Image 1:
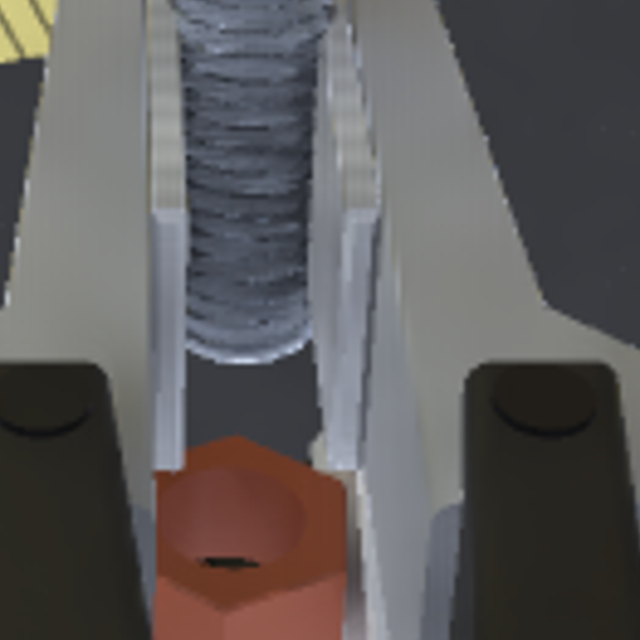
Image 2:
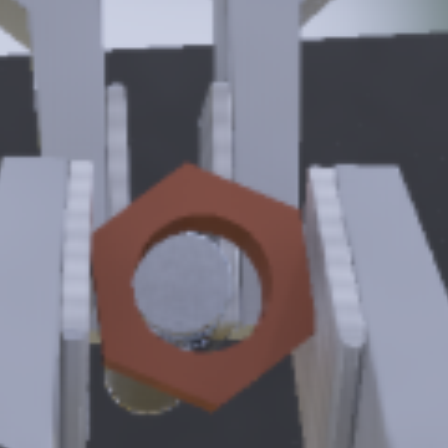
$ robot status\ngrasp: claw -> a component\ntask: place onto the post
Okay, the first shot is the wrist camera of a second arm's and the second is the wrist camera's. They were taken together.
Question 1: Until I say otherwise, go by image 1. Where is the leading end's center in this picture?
(231,516)

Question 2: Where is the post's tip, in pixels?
(240,319)

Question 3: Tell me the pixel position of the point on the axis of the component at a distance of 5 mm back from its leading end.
(229,570)

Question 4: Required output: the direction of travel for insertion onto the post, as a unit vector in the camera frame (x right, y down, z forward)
[0.00, -0.87, -0.50]

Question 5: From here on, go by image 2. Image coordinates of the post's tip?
(180,282)

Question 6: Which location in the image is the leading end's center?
(196,296)

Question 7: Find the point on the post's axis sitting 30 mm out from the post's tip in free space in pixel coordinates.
(200,229)

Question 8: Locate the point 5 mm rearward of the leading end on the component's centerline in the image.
(200,288)

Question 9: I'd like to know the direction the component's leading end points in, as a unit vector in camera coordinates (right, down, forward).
[-0.01, 0.18, 0.98]

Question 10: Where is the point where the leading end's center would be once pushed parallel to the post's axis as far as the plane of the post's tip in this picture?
(183,323)

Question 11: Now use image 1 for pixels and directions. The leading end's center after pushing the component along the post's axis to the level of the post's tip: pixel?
(239,285)

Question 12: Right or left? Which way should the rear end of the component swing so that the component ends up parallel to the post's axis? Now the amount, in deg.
0.0°

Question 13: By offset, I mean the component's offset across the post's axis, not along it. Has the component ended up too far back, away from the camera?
Yes

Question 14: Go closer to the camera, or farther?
Closer.

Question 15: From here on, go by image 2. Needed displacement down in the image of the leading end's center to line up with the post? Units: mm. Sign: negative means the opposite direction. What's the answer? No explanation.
-3.7

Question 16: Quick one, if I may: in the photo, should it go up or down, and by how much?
Up, 3.7 mm
